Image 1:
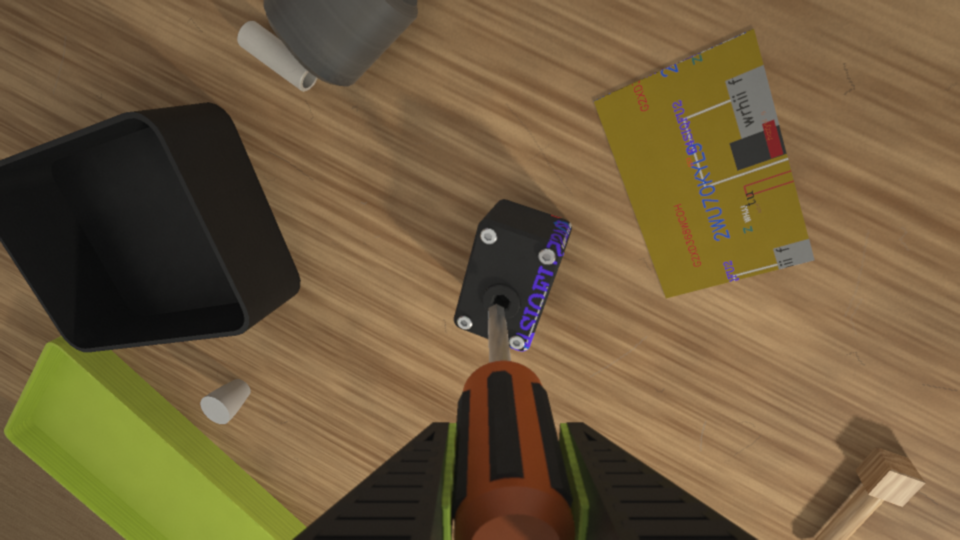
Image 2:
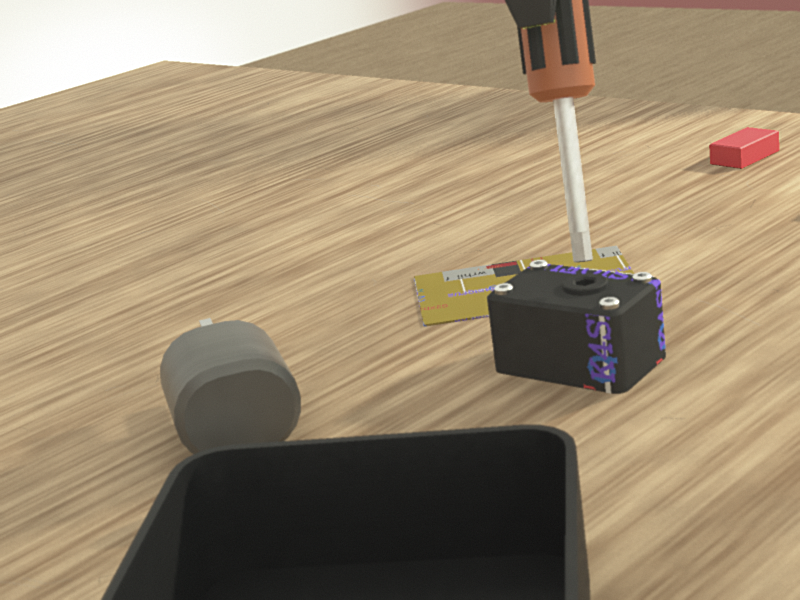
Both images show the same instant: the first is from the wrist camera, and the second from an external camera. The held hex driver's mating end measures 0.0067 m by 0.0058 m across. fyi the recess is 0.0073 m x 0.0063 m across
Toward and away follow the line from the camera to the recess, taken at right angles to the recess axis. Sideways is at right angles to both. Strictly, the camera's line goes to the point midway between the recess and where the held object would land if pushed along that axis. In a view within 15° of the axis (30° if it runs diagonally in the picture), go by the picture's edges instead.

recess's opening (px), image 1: (500, 302)
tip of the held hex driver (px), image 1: (496, 311)
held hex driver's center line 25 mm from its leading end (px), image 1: (498, 341)
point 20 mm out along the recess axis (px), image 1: (487, 328)
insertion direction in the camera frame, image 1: [0.28, -0.40, 0.87]
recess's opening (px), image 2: (584, 281)
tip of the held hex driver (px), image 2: (583, 261)
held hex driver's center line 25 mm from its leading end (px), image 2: (573, 186)
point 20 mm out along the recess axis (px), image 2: (579, 224)
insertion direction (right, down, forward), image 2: [0.14, 0.92, 0.36]
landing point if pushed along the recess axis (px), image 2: (585, 281)
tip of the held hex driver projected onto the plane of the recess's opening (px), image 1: (500, 303)
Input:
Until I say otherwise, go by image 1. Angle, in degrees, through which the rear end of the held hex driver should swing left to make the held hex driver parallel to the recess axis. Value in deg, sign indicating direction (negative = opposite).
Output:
12
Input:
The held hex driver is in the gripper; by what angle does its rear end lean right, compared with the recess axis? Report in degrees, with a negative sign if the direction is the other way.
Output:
12
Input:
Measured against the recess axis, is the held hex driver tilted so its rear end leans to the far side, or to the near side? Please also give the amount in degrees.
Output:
12° to the near side
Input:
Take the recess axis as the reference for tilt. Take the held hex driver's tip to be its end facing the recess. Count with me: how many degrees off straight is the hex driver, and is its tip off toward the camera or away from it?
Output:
12 degrees, away from the camera.
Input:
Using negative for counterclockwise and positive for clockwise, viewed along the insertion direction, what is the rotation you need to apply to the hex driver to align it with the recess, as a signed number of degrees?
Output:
+15°
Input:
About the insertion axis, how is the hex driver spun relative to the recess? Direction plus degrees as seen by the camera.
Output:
CCW 15°
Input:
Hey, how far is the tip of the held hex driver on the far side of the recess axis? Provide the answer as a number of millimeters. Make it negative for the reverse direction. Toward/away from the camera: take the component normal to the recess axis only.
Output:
0.1
